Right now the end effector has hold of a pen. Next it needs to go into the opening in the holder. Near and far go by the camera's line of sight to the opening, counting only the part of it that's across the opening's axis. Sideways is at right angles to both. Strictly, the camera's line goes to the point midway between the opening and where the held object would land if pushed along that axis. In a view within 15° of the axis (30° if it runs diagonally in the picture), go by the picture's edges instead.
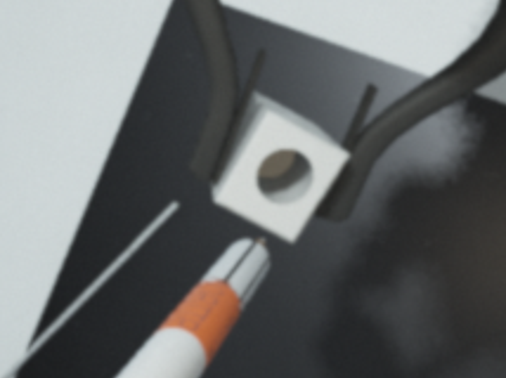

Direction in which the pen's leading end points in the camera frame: [0.38, -0.33, 0.86]
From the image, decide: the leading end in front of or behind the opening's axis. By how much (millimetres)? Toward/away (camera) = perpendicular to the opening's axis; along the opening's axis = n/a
12.7 mm behind
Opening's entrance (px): (284, 176)
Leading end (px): (262, 240)
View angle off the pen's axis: 17.8°
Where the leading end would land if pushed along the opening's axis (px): (262, 240)
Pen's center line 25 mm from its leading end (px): (242, 267)
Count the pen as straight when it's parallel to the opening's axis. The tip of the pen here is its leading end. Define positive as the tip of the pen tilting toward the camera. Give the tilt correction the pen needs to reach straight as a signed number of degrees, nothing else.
8.7
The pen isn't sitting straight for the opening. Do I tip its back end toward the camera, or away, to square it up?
Away
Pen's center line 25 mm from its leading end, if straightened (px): (273, 271)
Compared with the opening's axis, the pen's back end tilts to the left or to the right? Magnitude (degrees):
14.0° left
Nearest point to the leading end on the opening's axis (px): (284, 177)
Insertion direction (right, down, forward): [0.10, -0.37, 0.92]
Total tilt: 16.4°
